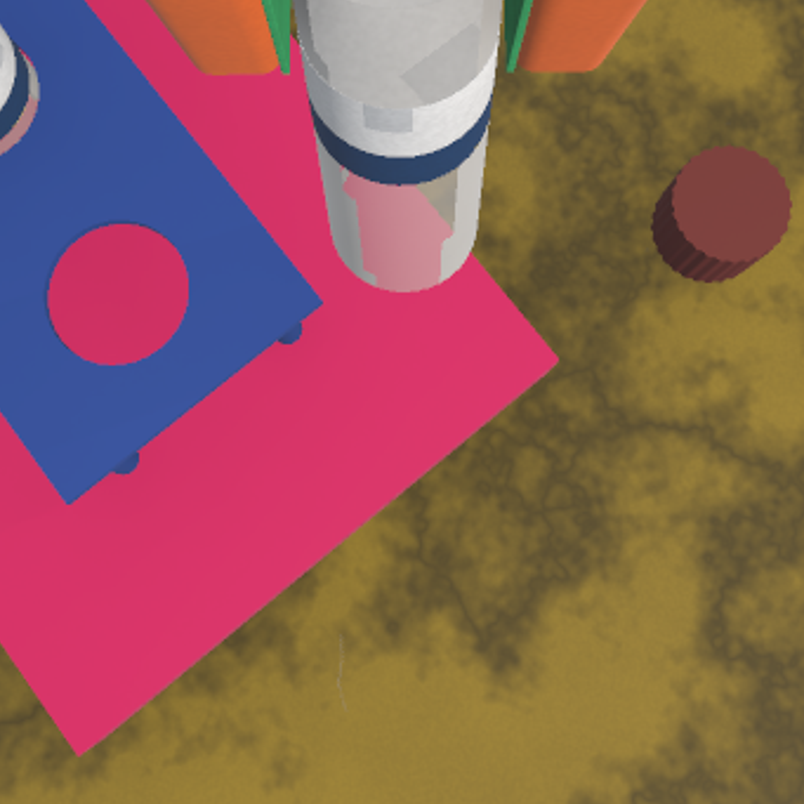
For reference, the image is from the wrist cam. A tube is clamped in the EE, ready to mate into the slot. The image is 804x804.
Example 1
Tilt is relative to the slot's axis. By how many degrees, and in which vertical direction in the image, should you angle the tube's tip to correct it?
8° up
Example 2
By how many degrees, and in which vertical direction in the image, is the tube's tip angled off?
8° down
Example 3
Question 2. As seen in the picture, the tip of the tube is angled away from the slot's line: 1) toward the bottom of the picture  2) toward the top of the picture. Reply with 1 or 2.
1
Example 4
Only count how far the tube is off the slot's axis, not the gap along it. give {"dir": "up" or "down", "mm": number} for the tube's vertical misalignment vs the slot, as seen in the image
{"dir": "up", "mm": 7.5}
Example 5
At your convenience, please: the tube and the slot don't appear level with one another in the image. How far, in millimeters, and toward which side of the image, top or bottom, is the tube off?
Toward the top, 7.5 mm
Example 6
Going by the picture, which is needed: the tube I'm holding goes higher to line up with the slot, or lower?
lower
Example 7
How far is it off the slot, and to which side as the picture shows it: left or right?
40.7 mm to the right
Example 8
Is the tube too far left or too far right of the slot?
right
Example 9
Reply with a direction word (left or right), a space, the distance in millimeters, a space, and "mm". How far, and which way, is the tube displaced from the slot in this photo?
right 40.7 mm
